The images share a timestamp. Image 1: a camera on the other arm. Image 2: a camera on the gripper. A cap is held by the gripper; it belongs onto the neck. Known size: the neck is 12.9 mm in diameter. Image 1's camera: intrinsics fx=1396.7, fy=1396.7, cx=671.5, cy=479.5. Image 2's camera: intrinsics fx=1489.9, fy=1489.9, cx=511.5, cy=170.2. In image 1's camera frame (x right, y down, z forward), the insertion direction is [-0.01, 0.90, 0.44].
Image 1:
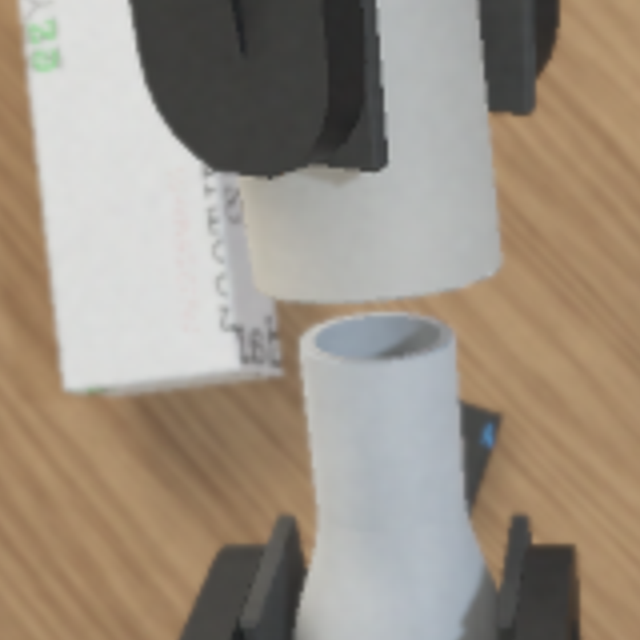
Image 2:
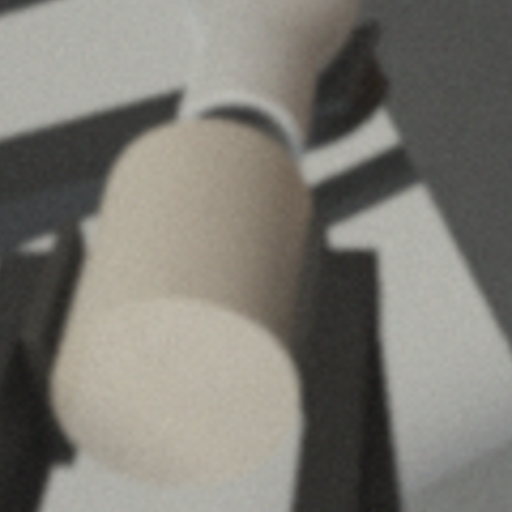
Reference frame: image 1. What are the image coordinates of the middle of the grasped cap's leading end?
(380, 275)
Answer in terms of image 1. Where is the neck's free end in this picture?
(377, 336)
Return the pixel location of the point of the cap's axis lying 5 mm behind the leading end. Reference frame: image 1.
(372, 213)
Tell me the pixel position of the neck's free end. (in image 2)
(238, 147)
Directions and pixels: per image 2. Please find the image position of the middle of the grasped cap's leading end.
(210, 205)
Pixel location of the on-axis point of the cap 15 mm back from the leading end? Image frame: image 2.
(194, 296)
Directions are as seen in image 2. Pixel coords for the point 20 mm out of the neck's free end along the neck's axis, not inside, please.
(210, 278)
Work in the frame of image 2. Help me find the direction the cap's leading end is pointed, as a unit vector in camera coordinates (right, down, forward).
[-0.08, -0.52, 0.85]
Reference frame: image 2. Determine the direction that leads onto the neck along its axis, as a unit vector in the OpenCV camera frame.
[-0.02, -0.59, 0.80]
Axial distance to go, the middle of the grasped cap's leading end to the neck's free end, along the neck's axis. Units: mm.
6.3 mm
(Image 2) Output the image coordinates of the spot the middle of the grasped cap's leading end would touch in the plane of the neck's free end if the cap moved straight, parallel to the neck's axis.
(219, 167)
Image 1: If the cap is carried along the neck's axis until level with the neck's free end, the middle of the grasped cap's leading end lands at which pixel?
(386, 348)
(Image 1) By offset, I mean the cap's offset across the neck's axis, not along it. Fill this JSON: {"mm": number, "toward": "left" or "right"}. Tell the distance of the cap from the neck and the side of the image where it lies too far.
{"mm": 0.7, "toward": "right"}
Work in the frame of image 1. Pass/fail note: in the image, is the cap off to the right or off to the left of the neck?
Off to the right
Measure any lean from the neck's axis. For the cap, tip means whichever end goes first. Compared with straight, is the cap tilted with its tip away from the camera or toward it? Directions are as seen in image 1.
It's tilted with its tip toward the camera.
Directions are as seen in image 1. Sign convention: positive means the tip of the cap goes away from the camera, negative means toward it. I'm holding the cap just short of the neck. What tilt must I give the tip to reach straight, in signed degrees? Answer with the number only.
6
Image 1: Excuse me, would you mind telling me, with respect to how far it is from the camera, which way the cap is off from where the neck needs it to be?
Too near the camera
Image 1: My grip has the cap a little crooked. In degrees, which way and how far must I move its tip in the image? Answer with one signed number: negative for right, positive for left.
2°
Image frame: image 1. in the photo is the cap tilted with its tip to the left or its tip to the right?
right
